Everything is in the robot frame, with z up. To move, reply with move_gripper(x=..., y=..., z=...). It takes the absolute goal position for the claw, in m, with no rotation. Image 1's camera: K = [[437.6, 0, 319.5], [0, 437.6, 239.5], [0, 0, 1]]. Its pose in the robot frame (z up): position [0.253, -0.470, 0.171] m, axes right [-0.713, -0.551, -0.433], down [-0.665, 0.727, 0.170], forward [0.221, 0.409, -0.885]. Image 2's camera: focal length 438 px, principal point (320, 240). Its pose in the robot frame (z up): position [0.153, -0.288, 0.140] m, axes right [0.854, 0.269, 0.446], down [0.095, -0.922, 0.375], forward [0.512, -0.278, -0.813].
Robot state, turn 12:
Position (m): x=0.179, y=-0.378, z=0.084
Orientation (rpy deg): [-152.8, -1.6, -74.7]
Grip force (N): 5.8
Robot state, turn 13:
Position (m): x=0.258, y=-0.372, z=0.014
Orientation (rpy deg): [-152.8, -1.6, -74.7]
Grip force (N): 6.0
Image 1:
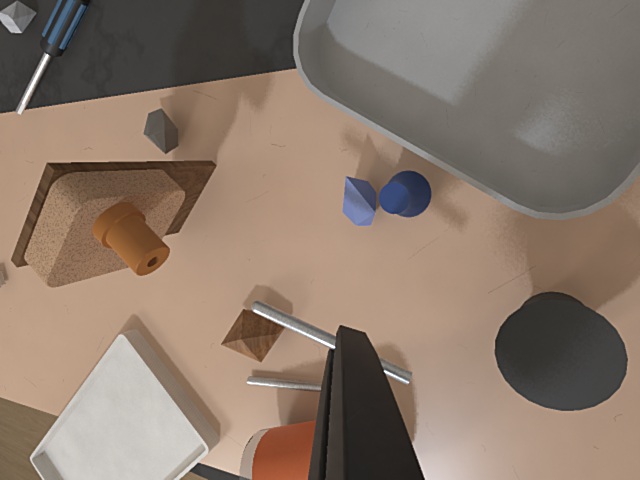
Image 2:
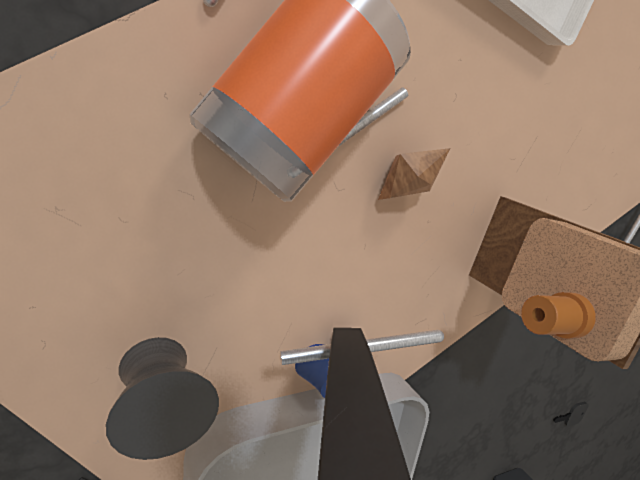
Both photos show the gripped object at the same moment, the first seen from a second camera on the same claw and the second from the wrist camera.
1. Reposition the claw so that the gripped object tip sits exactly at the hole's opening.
move_gripper(x=0.303, y=-0.357, z=0.023)
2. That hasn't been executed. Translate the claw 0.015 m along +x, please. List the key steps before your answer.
Now at x=0.258, y=-0.372, z=0.014
Move by x=0.015, y=0.000, z=0.000
x: 0.258 + 0.015 = 0.273
y: -0.372 + 0.000 = -0.372
z: 0.014 + 0.000 = 0.014
Answer: move_gripper(x=0.273, y=-0.372, z=0.014)
